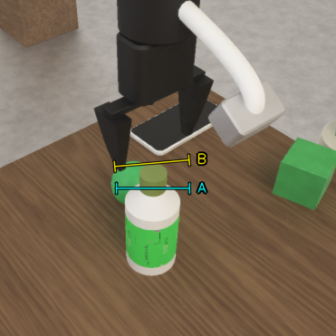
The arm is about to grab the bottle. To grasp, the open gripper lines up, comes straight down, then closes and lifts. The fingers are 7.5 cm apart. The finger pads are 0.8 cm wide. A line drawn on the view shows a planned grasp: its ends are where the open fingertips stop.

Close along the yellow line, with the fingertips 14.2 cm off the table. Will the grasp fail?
Yes
